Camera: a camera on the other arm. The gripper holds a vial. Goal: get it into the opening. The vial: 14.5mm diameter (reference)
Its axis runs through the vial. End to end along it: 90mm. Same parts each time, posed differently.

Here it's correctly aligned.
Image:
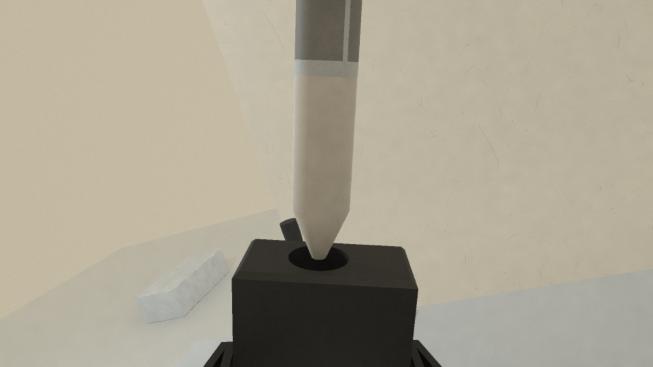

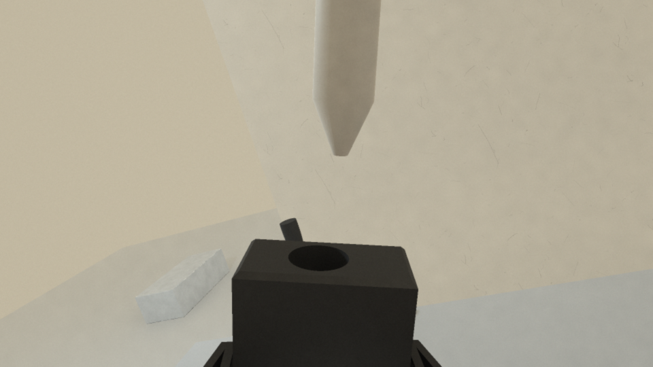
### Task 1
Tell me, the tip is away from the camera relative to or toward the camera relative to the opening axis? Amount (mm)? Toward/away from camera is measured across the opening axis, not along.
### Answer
Away, 0.6 mm

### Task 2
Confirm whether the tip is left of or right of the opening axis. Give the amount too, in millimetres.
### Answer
Right, 4.2 mm

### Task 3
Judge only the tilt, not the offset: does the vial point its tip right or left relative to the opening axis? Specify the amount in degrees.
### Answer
0.0°

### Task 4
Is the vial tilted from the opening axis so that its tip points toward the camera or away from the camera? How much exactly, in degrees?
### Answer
0.0°

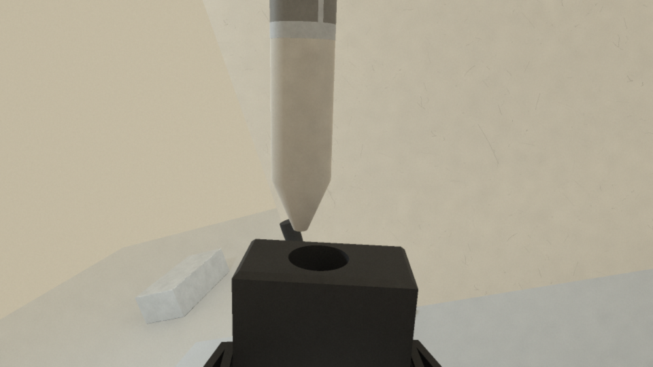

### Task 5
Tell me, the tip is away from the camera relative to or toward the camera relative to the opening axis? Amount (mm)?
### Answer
Toward, 0.4 mm

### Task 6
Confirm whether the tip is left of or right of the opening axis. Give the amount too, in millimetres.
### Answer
Left, 4.8 mm

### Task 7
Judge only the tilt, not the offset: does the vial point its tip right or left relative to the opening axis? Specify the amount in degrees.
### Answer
Right, 0.8°

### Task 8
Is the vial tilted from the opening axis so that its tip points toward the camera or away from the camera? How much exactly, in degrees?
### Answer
Away, 1.0°

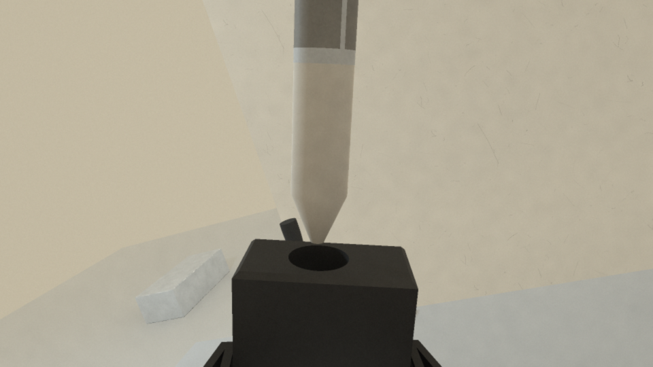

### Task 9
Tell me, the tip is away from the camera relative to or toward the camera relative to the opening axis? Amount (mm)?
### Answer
Away, 3.9 mm

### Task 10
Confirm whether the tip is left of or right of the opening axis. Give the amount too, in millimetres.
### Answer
Left, 0.6 mm

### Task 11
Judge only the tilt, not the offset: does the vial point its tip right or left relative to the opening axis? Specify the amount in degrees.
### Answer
0.0°

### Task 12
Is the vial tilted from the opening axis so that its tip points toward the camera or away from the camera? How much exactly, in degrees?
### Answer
0.0°

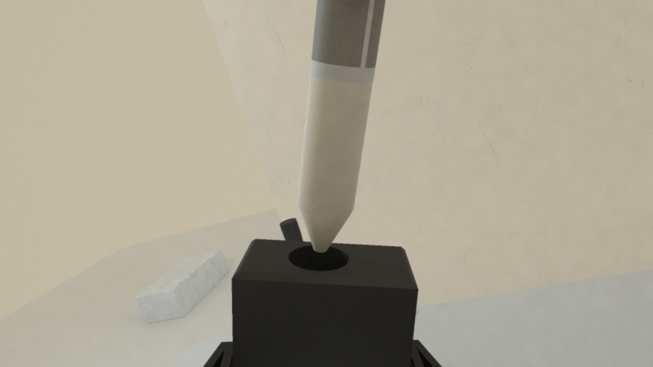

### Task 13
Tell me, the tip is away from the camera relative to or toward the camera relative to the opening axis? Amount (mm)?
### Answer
Away, 4.4 mm

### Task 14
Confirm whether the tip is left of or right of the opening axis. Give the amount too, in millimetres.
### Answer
Right, 0.3 mm

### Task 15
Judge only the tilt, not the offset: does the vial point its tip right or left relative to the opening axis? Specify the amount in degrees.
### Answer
Left, 4.2°

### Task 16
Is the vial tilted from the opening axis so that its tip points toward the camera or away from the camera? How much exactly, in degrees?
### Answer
Away, 6.5°

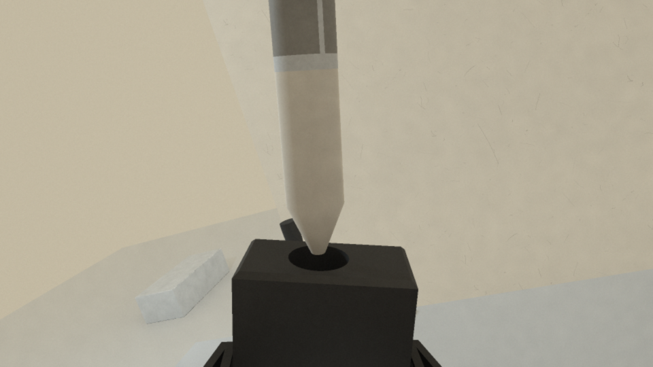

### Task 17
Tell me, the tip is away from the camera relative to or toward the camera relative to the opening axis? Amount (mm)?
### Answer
Away, 0.1 mm

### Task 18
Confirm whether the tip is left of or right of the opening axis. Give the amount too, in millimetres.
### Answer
Left, 0.1 mm

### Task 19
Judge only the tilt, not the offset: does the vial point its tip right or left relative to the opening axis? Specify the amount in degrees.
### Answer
Right, 5.6°

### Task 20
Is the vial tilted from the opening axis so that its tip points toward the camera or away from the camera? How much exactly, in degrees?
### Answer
Away, 0.3°

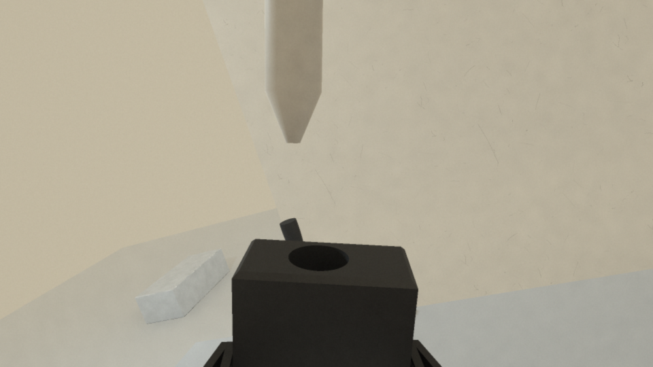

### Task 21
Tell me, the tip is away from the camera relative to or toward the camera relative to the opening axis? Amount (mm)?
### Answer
Away, 9.1 mm

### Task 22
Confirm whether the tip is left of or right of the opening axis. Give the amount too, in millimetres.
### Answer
Left, 7.5 mm

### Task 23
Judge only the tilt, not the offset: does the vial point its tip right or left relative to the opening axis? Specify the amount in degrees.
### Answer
Right, 1.2°

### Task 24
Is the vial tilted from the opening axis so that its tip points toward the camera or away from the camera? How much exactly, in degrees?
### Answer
Toward, 7.7°
